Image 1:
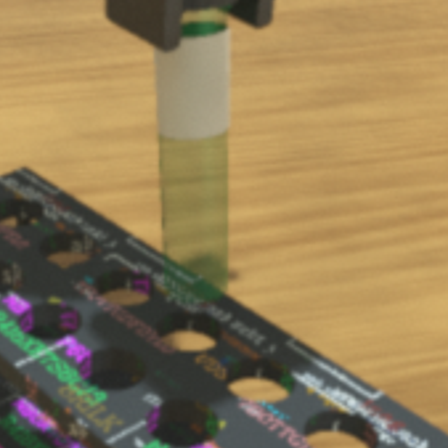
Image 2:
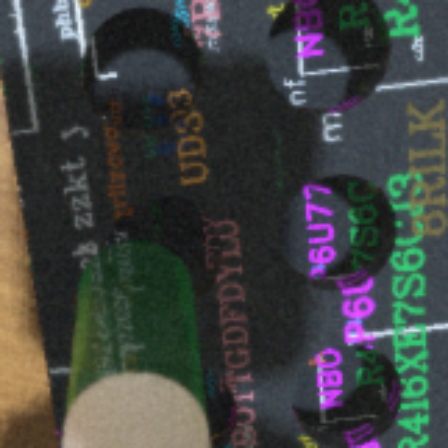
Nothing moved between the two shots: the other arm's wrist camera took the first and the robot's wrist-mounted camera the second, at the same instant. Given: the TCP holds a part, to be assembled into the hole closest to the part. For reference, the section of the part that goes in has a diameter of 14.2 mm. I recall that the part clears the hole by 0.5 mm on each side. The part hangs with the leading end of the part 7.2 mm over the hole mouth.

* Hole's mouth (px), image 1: (188, 330)
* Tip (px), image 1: (196, 291)
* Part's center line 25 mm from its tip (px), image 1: (194, 180)
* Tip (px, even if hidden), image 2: (135, 290)
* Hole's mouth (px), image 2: (163, 254)
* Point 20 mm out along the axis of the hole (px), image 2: (168, 292)
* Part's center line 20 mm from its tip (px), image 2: (135, 364)
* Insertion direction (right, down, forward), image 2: [-0.01, -0.38, 0.92]
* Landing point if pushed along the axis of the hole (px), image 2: (135, 276)
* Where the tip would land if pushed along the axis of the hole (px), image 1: (194, 318)
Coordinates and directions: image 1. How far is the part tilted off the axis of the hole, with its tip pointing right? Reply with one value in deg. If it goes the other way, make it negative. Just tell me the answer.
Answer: 6
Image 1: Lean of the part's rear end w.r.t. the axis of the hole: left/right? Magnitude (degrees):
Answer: 6 degrees left
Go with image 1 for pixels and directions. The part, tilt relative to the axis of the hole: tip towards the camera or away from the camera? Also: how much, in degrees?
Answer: 7 degrees towards
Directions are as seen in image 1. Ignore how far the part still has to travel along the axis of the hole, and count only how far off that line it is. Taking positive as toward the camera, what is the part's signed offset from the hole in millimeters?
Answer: -4.6 mm
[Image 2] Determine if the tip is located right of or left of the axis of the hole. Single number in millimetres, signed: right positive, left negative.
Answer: -3.7
